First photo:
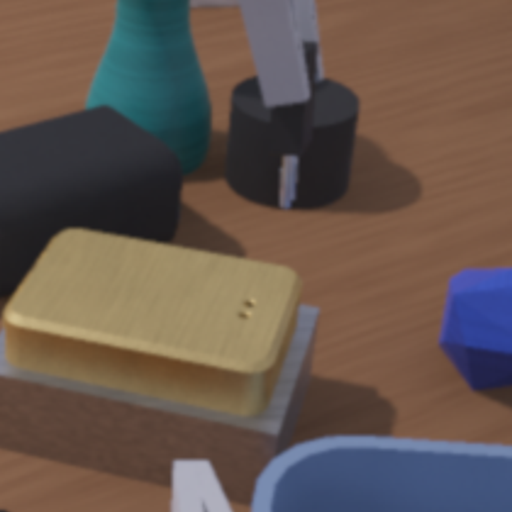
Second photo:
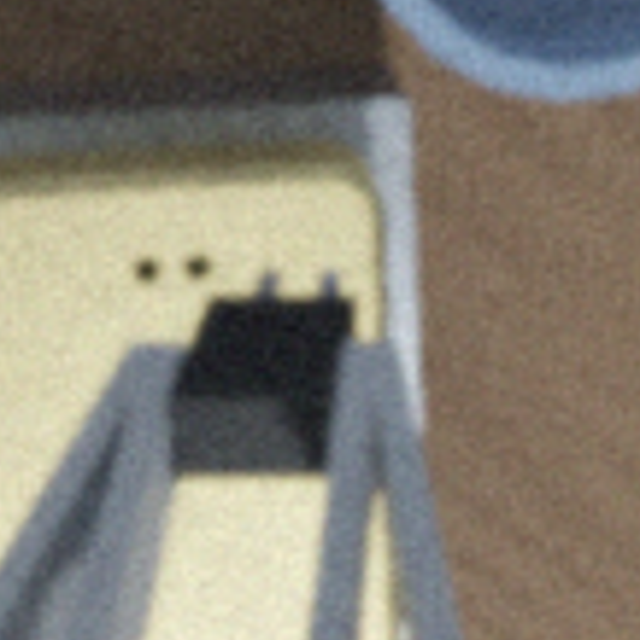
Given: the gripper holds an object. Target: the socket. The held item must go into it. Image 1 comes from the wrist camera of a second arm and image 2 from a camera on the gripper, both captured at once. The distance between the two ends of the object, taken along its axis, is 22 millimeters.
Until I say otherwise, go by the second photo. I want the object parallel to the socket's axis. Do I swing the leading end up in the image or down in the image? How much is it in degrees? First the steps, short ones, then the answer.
Leading end at [300, 279]
20 mm back along its center line: [258, 418]
If it were straight, that would be at [322, 388]
The difference has a component of 28.8 px down in the image
At about 19.46 px/mm, that's 28.8 / 19.46 = 1.5 mm
Its rear end leans asin(1.5 / 20) = 4° that way, so its leading end points up in the image
=> 4° down
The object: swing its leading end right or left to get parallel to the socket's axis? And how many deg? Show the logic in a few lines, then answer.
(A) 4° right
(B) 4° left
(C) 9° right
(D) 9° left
Leading end at [300, 279]
20 mm back along its center line: [258, 418]
If it were straight, that would be at [322, 388]
The difference has a component of 64.2 px left
At about 20.61 px/mm, that's 64.2 / 20.61 = 3.1 mm
Its rear end leans asin(3.1 / 20) = 9° that way, so its leading end points right
=> D
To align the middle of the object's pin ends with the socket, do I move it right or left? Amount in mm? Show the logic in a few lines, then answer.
Leading end at [300, 279], socket at [172, 269]
Gap along the axis ≈ 24.4 mm
Pushed straight in, it lands at [280, 184]
Its miss has a component of 110.6 px right
Scale that way ≈ 14.62 px/mm
Offset = 110.6 / 14.62 = 7.6 mm
=> 7.6 mm left
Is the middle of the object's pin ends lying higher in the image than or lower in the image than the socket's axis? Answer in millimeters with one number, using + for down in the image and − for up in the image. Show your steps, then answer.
Leading end at [300, 279], socket at [172, 269]
Gap along the axis ≈ 24.4 mm
Pushed straight in, it lands at [280, 184]
Its miss has a component of 80.4 px up in the image
Scale that way ≈ 13.95 px/mm
Offset = 80.4 / 13.95 = 5.8 mm
=> -5.8
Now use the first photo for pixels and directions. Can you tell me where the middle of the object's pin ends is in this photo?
[287, 202]
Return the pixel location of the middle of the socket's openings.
[246, 308]
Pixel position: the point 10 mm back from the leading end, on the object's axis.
[291, 134]
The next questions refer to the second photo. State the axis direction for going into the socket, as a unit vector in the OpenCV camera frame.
[-0.16, -0.16, 0.97]
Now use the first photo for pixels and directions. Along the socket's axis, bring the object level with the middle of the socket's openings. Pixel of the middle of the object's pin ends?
[271, 342]
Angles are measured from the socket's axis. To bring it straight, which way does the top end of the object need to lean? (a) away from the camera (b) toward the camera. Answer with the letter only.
b
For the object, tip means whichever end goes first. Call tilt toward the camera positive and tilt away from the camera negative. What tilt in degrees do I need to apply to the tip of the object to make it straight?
-10°
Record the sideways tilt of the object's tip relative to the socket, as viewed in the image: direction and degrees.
Right, 3°
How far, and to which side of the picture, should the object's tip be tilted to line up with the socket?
3° to the left
